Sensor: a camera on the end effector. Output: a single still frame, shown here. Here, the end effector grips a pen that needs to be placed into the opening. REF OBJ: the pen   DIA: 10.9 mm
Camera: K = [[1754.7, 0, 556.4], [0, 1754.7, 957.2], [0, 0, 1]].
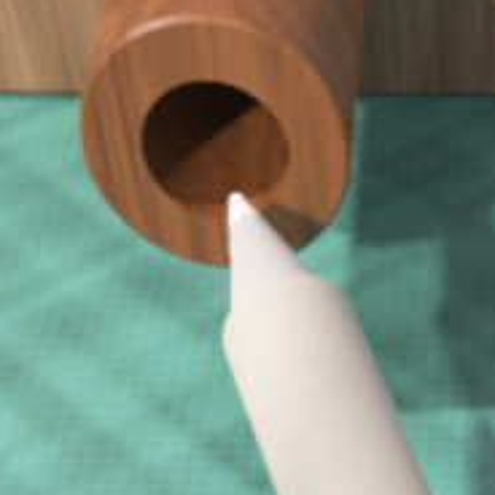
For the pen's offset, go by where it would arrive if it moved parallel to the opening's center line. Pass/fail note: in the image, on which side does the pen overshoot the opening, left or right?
Right

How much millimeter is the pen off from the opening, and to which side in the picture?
2 mm to the right

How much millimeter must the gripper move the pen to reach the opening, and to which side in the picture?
2 mm to the left

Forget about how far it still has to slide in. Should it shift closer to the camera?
Yes

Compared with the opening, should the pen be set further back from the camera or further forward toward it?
Further forward

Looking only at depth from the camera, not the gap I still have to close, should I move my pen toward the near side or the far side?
Toward the near side.

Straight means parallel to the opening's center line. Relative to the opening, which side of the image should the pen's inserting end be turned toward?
Right
